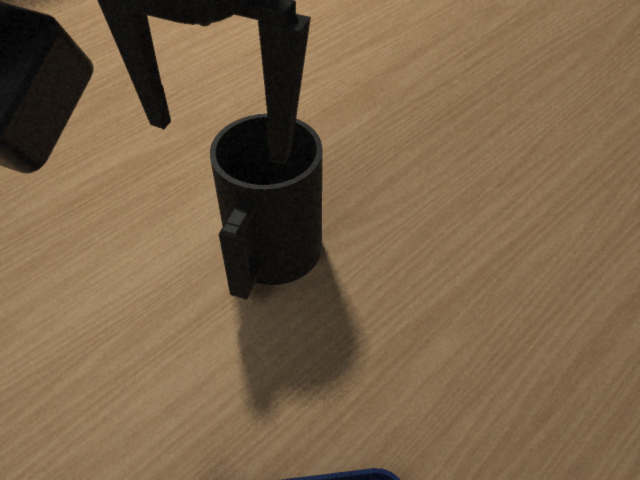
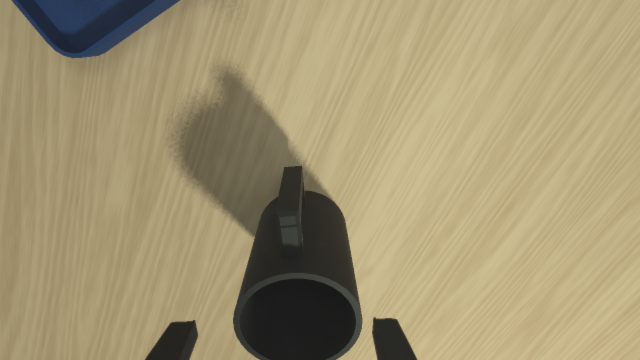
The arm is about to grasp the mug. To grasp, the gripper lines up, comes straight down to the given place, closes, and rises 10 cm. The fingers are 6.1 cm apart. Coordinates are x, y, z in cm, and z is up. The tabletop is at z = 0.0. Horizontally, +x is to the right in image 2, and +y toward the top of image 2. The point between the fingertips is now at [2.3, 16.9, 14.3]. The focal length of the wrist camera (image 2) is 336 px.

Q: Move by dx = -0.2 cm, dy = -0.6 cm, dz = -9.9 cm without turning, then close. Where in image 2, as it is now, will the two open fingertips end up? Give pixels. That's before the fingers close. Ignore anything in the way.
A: [244, 207] and [342, 206]

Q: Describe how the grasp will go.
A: It's held firmly, and lifts cleanly.
